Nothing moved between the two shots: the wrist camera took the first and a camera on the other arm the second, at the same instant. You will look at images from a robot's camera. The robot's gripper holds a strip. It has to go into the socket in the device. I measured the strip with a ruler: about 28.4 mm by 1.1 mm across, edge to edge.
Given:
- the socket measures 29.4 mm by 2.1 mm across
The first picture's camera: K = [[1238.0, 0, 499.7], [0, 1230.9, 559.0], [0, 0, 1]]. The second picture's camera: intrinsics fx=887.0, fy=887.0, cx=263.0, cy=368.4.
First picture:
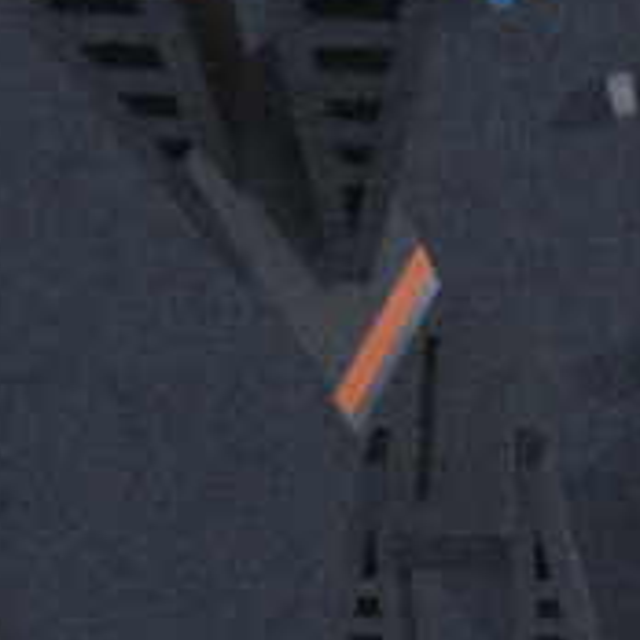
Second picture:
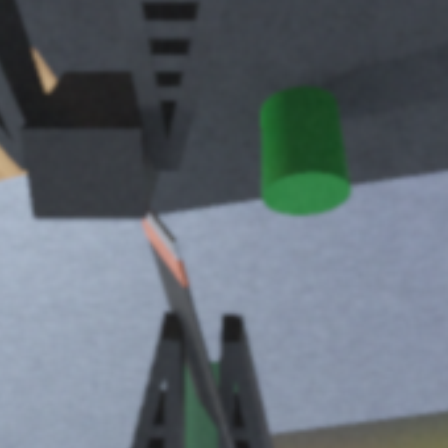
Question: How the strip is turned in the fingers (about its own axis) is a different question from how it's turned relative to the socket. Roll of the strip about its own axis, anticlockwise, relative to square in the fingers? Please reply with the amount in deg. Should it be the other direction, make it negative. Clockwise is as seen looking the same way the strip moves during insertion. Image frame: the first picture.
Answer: -23
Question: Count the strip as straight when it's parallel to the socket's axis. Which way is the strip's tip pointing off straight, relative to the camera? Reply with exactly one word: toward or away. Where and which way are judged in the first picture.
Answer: toward
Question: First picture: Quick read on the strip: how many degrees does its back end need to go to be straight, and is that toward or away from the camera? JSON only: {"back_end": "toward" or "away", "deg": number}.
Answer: {"back_end": "toward", "deg": 7}
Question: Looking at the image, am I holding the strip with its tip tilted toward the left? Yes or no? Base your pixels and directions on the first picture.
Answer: No
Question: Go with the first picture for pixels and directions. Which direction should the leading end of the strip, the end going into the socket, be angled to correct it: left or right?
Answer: left
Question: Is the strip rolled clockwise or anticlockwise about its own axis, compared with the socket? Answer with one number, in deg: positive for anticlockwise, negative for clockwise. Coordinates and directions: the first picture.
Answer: -22
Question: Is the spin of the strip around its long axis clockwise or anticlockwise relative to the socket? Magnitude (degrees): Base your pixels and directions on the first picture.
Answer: Clockwise, 22°
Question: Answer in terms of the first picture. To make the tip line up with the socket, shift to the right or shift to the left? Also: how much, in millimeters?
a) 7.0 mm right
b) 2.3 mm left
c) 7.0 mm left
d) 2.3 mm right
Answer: d
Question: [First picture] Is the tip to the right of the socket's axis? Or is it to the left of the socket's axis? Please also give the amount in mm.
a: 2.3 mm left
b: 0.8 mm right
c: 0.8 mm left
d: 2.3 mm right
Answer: a
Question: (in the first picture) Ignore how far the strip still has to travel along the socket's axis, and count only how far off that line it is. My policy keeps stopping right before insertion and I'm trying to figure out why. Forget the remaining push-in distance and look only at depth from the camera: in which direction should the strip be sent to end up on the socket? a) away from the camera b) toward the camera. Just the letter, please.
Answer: b
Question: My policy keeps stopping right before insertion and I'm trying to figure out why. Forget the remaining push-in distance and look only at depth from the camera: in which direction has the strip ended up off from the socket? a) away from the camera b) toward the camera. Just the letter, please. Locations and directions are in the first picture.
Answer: a
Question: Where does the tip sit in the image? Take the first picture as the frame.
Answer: [396, 356]
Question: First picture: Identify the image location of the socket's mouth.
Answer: [425, 414]
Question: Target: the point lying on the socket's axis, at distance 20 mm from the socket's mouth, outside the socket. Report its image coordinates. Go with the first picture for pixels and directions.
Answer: [411, 348]
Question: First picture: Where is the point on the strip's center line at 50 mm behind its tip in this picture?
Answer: [266, 113]
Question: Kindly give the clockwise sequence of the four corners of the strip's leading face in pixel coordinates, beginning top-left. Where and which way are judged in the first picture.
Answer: [432, 284], [438, 285], [359, 432], [353, 430]
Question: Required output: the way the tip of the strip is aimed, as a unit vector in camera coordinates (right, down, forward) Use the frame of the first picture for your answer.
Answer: [0.24, 0.44, 0.87]
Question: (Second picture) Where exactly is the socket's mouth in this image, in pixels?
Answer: [128, 179]
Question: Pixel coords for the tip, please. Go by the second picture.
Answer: [154, 215]
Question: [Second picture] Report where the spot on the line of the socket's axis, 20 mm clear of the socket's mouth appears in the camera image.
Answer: [136, 273]
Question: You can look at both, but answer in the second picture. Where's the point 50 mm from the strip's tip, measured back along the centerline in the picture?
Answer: [209, 404]
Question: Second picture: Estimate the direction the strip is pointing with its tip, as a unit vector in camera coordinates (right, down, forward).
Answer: [-0.19, -0.79, -0.58]
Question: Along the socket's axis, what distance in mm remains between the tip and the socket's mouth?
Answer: 9.5 mm
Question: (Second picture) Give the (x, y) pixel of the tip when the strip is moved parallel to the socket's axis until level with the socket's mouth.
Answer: [151, 170]
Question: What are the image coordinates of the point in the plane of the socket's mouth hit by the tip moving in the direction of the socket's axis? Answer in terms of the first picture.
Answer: [404, 387]
